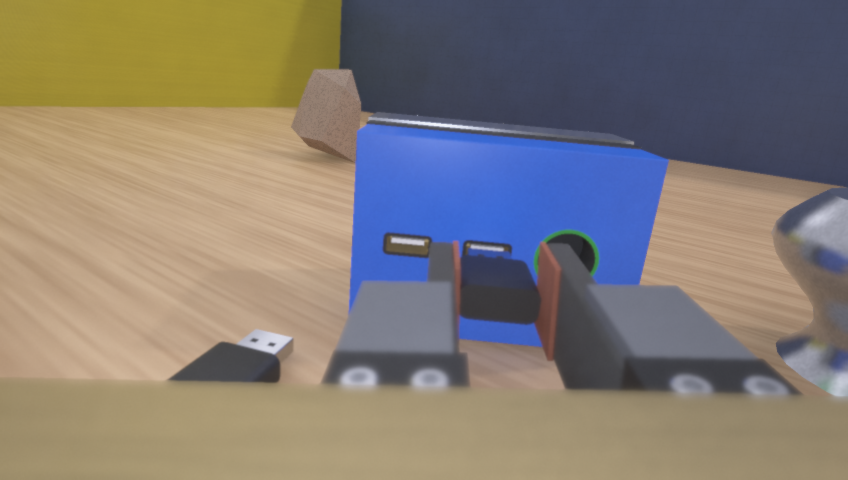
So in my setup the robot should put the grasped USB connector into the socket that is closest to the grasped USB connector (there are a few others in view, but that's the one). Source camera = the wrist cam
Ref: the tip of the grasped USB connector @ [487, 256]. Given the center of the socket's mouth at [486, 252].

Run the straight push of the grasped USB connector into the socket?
Yes. It's lined up and straight, so push it straight in.
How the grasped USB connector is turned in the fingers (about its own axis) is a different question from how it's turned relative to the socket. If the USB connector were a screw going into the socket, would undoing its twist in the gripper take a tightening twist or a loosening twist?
It would take a loosening twist of 5 degrees.
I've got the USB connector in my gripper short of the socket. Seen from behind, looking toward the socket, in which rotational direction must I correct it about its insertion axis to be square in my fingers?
Counter-clockwise
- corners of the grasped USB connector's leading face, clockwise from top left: [467, 247], [509, 251], [507, 266], [466, 262]
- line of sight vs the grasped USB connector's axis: 20 degrees
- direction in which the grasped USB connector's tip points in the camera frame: [0.04, -0.31, 0.95]
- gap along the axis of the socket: 3.3 mm
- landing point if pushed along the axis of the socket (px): [486, 253]
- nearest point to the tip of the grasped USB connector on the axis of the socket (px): [487, 256]
